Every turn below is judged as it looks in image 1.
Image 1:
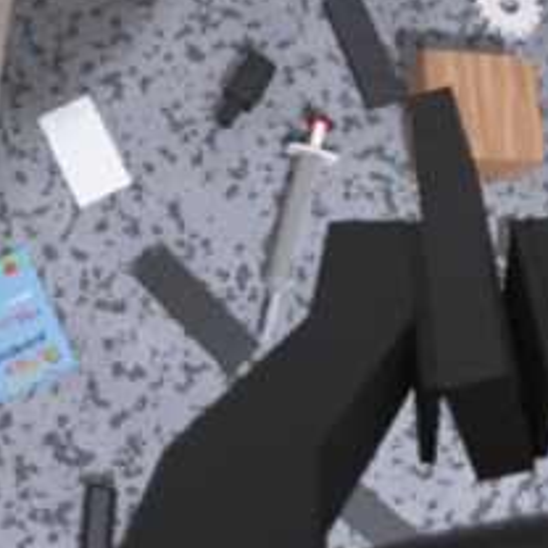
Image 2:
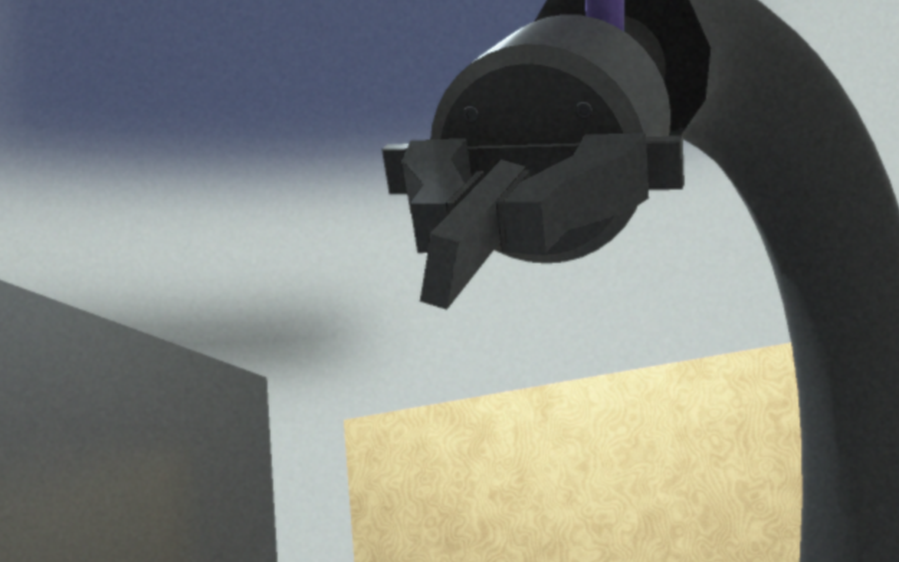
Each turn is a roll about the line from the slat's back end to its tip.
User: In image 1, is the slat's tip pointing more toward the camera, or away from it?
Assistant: away

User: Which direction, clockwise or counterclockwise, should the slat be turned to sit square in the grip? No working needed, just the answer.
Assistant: clockwise
